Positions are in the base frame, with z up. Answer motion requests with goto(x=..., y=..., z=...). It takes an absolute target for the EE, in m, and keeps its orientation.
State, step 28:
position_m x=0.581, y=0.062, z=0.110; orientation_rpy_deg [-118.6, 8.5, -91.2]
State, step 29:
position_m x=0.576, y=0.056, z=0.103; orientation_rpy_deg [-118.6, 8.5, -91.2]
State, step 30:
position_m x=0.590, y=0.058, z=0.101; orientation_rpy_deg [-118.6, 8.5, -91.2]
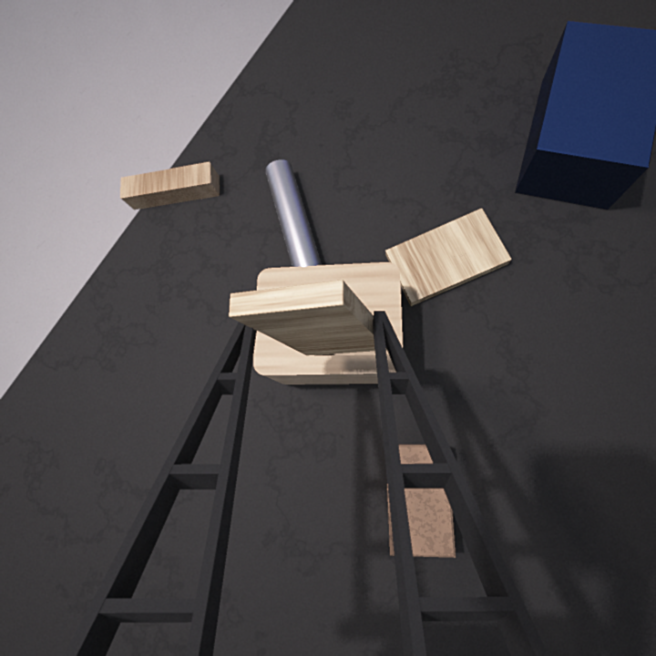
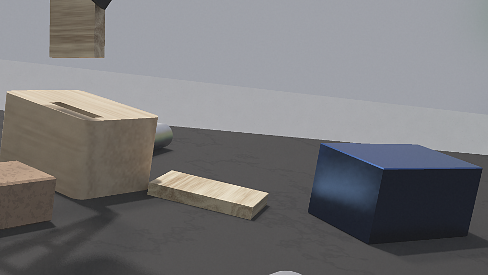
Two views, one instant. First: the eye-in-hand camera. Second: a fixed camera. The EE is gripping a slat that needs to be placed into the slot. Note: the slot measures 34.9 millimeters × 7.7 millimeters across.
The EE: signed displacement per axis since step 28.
x=0.009, y=-0.004, z=-0.009
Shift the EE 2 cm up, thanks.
goto(x=0.590, y=0.058, z=0.121)
